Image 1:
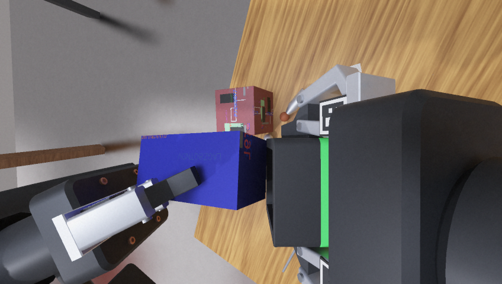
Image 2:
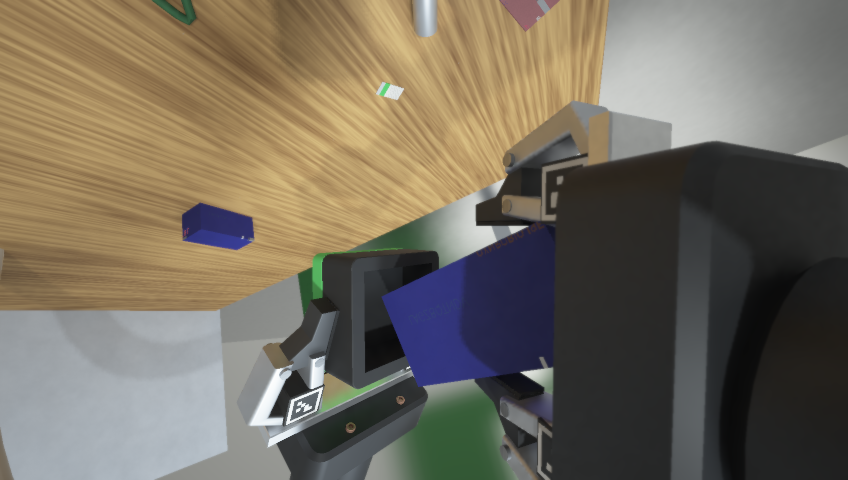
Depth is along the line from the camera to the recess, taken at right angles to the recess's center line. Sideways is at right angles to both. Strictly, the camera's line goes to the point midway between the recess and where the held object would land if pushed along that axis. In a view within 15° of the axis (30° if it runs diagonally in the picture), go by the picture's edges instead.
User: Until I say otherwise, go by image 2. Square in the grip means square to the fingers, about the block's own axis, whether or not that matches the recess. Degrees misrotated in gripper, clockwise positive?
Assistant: -8°
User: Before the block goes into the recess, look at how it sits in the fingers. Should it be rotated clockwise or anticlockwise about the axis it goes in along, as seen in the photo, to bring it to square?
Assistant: It should be rotated clockwise.
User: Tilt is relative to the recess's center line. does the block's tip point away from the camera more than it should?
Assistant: yes
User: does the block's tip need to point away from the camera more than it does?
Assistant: no
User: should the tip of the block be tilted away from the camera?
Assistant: no
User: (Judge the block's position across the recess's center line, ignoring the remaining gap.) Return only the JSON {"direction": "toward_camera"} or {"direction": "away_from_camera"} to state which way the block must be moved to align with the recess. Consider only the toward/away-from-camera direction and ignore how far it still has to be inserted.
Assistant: {"direction": "toward_camera"}
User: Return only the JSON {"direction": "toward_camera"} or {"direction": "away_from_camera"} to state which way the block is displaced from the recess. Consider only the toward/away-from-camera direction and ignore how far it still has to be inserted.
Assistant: {"direction": "away_from_camera"}
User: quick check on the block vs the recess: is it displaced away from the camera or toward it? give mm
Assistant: away from the camera, 10.7 mm
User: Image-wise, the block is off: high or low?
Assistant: Low
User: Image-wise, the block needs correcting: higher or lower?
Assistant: Higher
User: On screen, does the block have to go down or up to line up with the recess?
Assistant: Up
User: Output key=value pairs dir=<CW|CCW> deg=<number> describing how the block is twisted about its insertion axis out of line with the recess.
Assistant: dir=CCW deg=8
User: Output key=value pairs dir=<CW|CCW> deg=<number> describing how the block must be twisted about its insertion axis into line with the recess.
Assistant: dir=CW deg=8
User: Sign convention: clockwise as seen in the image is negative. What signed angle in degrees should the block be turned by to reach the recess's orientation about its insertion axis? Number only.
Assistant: -8
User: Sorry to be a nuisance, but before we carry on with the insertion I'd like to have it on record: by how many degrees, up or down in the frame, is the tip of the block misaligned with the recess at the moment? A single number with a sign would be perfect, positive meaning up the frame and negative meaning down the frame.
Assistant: -22°
